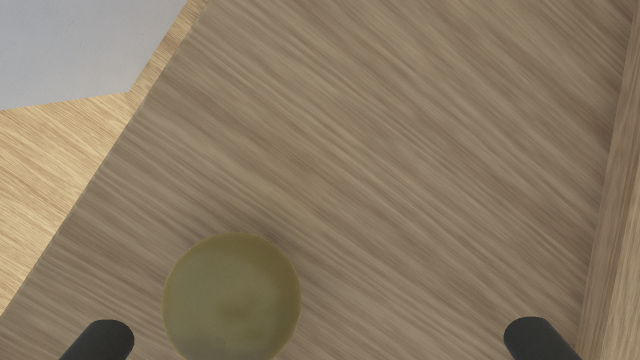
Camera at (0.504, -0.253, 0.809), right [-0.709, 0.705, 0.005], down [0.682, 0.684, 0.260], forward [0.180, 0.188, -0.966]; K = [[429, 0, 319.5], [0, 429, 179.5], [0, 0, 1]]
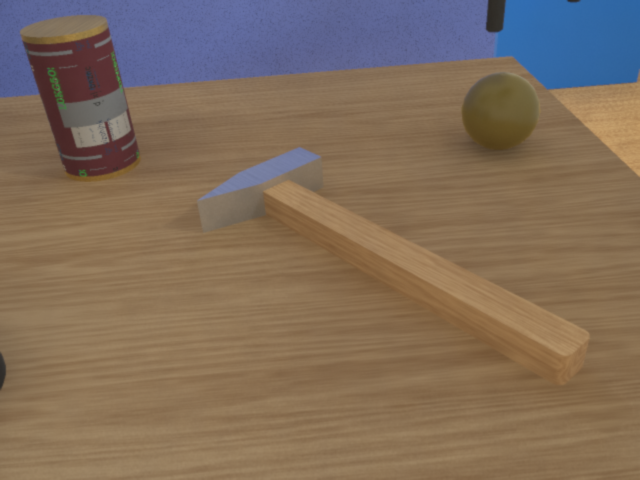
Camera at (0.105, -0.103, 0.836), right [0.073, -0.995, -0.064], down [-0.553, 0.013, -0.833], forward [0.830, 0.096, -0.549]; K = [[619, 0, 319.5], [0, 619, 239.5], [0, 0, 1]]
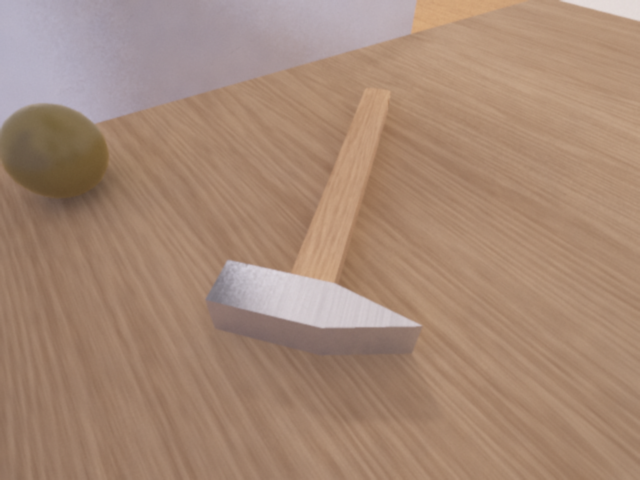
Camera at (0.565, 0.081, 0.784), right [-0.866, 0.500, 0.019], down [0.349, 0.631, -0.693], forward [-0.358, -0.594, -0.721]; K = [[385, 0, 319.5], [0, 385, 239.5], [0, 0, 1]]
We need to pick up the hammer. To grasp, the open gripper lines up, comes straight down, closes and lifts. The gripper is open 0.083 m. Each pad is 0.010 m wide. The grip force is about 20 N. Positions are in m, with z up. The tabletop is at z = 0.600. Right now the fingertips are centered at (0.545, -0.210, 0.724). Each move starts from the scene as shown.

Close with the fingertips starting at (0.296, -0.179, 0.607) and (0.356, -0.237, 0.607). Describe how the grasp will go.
The fingers miss it, and close on air.

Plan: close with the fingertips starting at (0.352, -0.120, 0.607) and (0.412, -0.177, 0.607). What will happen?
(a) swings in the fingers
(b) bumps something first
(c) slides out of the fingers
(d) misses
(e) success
a
